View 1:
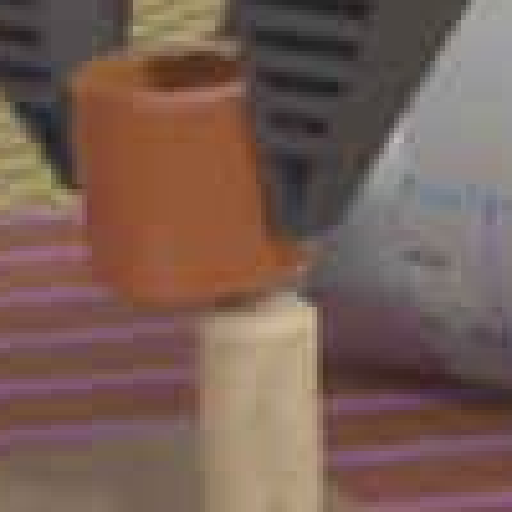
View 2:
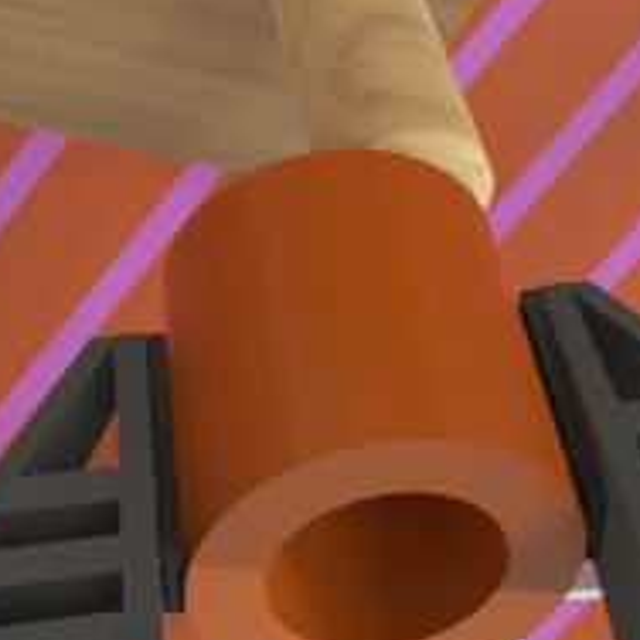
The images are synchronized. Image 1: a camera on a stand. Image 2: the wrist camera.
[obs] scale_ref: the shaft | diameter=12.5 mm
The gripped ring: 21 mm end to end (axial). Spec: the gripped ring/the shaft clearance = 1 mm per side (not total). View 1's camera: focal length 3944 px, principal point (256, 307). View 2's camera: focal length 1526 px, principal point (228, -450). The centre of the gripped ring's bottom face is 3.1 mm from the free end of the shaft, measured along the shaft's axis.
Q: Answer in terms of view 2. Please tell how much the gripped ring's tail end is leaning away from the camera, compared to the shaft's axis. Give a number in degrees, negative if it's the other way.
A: 1
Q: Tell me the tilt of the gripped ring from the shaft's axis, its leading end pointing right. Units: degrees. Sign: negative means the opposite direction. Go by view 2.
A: 3
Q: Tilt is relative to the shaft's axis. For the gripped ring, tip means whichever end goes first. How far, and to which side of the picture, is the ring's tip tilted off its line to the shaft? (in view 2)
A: 3° to the right
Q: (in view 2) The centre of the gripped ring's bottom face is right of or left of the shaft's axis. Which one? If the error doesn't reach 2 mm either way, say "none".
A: Left
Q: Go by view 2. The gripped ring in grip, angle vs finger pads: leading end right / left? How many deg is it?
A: 0°
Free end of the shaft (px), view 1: (256, 303)
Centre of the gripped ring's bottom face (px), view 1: (200, 263)
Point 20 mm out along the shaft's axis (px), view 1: (252, 117)
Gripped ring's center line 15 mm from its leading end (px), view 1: (188, 125)
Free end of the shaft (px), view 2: (416, 213)
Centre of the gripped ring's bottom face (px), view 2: (328, 270)
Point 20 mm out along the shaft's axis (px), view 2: (500, 473)
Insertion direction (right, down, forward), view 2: [-0.14, -0.39, 0.91]
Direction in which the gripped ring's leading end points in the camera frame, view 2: [-0.11, -0.42, 0.90]
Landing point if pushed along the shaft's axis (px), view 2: (320, 235)
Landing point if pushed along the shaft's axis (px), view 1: (200, 291)
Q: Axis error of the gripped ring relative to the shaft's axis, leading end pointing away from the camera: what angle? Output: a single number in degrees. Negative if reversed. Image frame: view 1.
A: 0
